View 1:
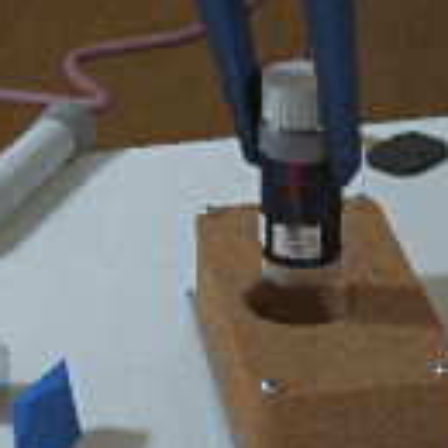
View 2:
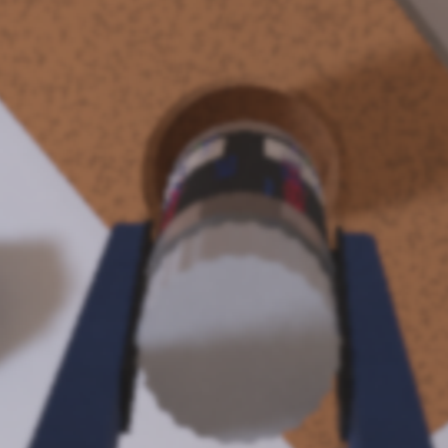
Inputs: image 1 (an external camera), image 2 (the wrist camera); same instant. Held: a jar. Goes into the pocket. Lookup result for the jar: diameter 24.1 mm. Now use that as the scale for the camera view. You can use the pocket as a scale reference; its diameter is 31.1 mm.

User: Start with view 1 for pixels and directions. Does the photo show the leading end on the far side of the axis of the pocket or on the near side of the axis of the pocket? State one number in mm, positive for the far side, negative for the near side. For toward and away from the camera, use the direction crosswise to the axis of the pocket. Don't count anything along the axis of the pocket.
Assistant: 0
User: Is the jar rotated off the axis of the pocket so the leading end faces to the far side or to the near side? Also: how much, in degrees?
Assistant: 0.0°
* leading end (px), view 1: (301, 274)
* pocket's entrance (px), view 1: (301, 298)
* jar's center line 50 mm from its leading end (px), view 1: (301, 119)
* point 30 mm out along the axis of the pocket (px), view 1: (301, 207)
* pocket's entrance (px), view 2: (246, 178)
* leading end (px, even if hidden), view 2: (245, 191)
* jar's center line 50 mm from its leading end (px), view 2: (240, 305)
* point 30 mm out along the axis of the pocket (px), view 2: (243, 235)
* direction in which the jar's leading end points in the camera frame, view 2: [-0.01, -0.22, 0.98]
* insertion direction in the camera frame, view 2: [-0.01, -0.22, 0.98]
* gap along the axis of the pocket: 8 mm
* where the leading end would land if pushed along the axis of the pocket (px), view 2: (246, 178)
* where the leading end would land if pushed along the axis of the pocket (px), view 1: (301, 297)
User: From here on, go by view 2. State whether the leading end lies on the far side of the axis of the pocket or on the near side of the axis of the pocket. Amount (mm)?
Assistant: 0 mm
